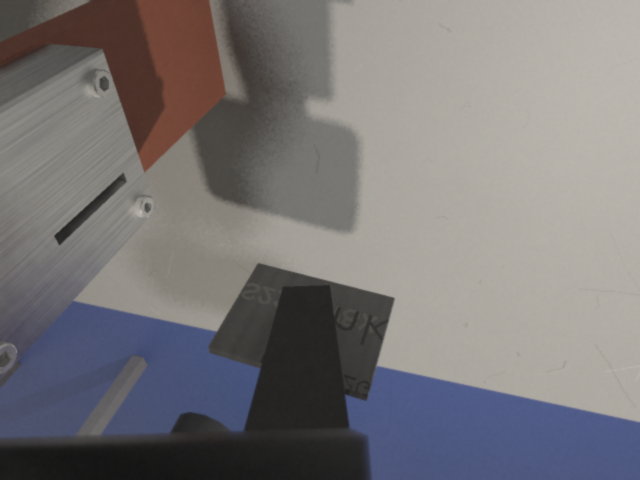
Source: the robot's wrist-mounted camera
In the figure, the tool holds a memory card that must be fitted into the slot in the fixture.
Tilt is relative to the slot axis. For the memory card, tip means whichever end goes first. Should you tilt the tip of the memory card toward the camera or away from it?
away

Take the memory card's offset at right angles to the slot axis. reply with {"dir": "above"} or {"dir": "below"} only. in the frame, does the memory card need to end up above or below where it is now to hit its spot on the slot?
{"dir": "above"}

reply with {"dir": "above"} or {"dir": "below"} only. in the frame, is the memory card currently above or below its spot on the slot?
{"dir": "below"}

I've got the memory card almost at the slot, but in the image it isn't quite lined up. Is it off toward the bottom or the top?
bottom

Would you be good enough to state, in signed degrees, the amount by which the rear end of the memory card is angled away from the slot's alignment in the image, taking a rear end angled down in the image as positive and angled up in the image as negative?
+2°

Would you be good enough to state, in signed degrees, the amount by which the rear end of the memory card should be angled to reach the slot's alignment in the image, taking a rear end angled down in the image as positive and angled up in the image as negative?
-2°

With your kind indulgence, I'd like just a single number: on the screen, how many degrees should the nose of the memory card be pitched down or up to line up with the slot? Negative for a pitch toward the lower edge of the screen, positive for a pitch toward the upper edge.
-2°
